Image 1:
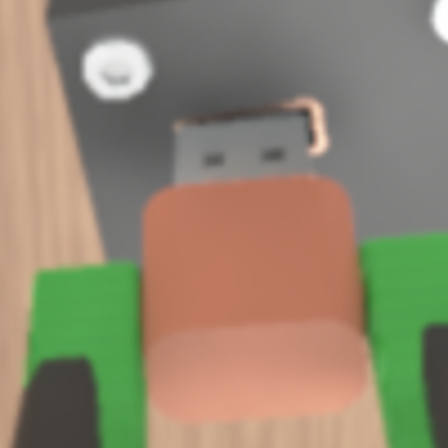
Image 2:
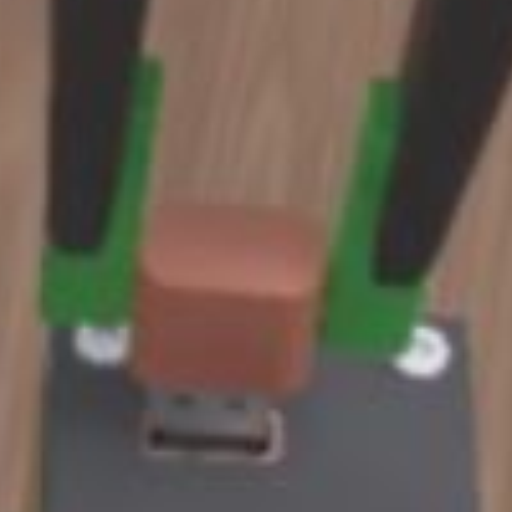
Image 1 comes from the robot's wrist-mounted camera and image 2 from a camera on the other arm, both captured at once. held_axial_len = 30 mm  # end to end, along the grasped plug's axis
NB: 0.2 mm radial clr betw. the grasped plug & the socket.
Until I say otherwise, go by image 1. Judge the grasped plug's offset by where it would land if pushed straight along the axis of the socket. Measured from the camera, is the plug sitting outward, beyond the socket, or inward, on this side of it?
Inward

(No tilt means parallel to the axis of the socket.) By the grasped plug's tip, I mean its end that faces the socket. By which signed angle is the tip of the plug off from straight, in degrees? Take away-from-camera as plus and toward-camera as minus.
-3°

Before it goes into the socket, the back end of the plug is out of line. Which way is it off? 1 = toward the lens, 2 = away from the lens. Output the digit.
2

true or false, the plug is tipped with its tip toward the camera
true

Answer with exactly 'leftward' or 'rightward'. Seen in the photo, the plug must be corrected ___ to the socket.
rightward

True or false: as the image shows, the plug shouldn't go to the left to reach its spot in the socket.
True

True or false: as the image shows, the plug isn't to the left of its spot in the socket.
False

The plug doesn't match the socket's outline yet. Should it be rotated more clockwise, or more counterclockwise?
It should be rotated more counterclockwise.

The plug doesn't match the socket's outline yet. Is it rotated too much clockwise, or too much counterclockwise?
It's rotated too much clockwise.

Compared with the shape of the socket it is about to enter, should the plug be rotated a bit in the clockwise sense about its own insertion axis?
No
